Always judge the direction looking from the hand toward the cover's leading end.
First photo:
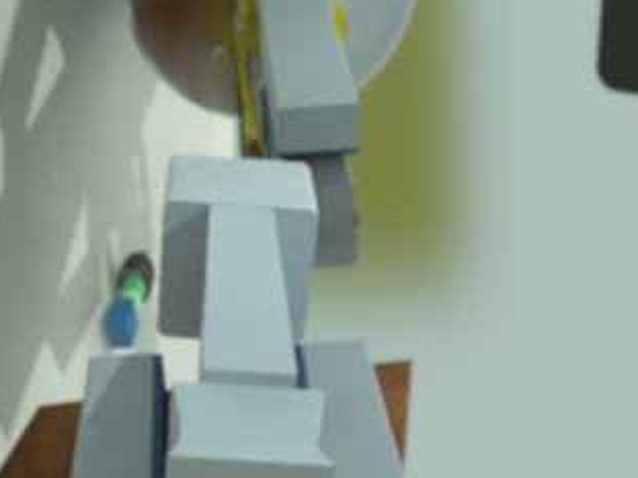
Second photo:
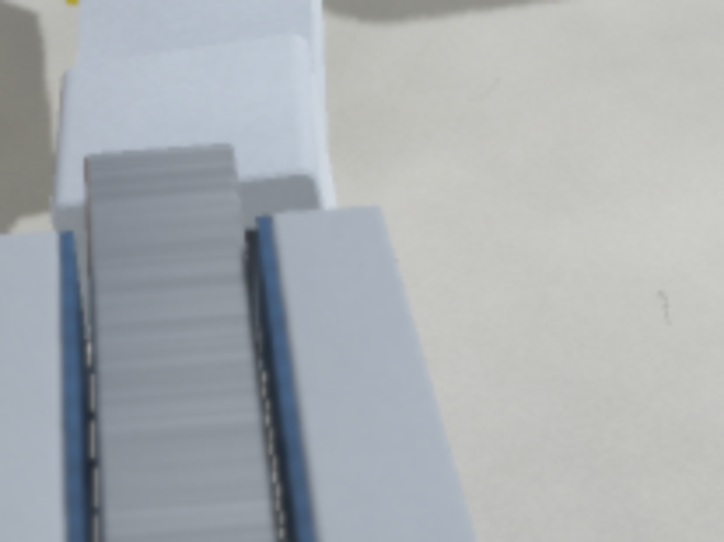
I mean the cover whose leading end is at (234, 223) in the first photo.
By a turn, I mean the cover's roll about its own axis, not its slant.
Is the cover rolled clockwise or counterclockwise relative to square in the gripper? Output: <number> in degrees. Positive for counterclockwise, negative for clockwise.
-8

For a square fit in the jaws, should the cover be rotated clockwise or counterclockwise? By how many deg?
8° counterclockwise
